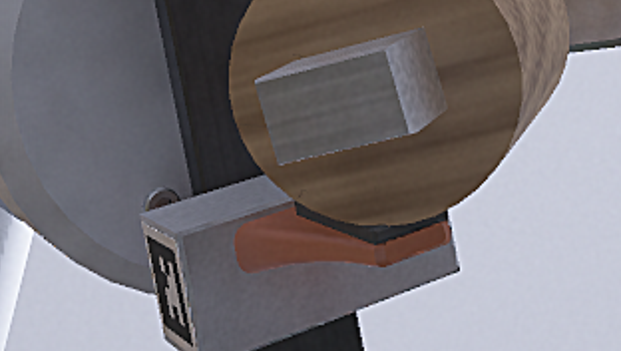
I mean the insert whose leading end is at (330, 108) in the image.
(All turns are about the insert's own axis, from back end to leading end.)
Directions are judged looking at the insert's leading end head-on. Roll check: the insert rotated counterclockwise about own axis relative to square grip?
Yes
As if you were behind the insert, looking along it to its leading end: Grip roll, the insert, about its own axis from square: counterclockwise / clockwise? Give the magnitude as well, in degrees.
Clockwise, 6°
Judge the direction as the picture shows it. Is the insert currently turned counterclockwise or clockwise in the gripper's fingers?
Counterclockwise
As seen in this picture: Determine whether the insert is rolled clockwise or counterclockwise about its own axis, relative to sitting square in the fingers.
Counterclockwise
